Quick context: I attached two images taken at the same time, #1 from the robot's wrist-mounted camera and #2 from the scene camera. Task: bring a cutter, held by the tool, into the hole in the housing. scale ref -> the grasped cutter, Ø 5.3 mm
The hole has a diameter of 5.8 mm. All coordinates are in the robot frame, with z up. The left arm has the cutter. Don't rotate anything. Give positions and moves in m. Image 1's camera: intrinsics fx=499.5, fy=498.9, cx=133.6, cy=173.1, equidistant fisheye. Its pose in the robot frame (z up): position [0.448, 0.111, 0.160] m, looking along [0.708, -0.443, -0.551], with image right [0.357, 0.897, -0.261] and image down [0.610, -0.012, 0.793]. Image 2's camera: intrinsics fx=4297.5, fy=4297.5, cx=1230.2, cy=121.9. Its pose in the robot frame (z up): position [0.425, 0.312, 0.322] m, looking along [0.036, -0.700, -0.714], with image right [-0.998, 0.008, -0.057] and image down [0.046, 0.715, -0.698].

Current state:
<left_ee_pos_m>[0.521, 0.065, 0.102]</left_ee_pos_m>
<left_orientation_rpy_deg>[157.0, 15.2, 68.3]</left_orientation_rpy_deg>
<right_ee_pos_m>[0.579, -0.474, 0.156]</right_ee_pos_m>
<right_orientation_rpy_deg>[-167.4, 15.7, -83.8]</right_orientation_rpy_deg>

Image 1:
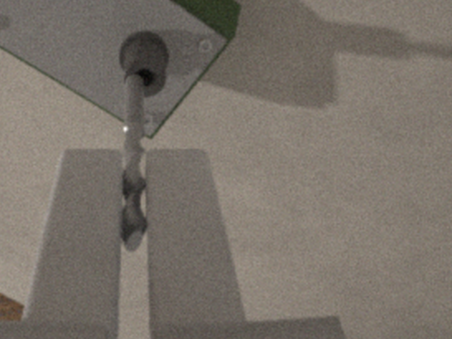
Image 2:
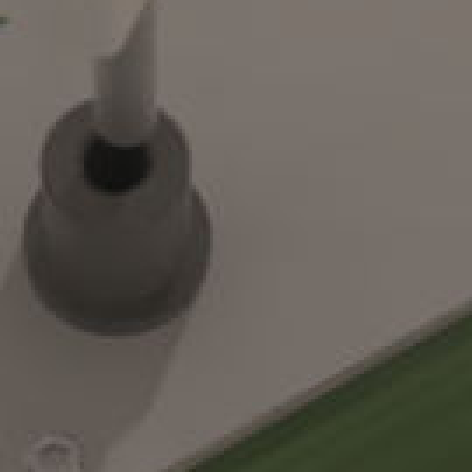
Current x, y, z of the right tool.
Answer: [0.579, -0.474, 0.156]

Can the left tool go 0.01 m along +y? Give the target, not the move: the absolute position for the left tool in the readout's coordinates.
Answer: [0.521, 0.075, 0.102]

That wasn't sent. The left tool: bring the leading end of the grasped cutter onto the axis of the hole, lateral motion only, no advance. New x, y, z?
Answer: [0.522, 0.068, 0.101]

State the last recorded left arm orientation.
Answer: [157.0, 15.2, 68.3]
